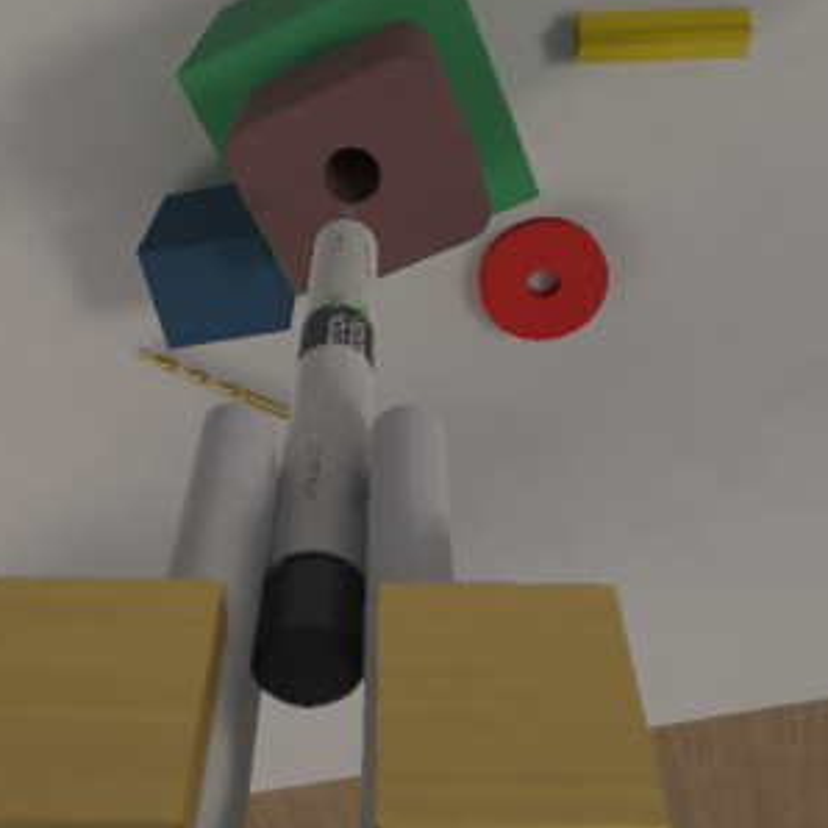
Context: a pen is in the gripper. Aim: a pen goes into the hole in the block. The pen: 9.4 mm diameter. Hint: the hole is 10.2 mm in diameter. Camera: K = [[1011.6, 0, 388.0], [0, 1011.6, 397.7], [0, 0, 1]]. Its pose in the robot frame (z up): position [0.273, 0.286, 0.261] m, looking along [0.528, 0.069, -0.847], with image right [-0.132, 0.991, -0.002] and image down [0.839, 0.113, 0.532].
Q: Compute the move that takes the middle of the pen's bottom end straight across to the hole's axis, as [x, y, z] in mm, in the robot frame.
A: [-0.1, 0.0, 0.0]
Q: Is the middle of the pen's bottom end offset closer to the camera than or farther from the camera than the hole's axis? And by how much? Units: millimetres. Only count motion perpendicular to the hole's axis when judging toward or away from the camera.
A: Farther, 0.1 mm
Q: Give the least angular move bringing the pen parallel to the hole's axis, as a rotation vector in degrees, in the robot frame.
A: [0, 0, 0]
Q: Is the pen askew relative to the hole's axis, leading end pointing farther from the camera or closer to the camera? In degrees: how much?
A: 0°
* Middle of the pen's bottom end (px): [349, 212]
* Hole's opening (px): [352, 176]
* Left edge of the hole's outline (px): [323, 173]
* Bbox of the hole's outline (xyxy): [323, 147, 381, 203]
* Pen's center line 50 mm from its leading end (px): [334, 367]
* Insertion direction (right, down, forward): [0.00, -0.53, 0.85]
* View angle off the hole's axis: 20°
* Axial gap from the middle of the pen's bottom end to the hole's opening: 16.6 mm
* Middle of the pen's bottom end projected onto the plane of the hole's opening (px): [352, 176]
